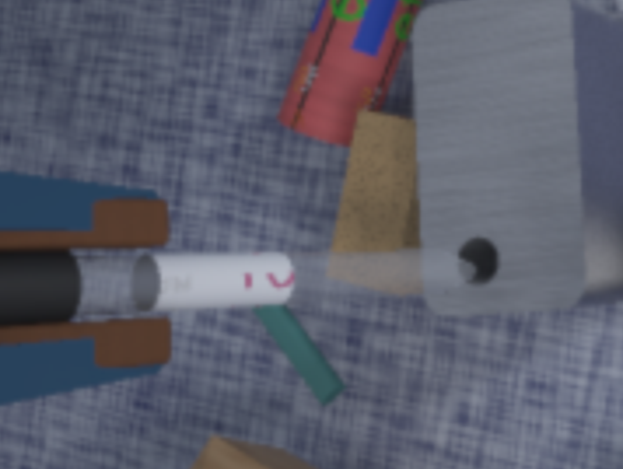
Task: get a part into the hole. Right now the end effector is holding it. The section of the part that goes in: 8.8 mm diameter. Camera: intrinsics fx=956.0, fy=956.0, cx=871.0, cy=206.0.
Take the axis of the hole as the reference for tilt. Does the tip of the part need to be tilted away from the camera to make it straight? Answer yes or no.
yes
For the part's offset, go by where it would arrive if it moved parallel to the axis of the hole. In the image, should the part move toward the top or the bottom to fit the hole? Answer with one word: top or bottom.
top
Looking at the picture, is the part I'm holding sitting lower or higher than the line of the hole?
lower
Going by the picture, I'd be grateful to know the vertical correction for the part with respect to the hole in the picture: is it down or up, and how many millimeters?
Up, 2.0 mm
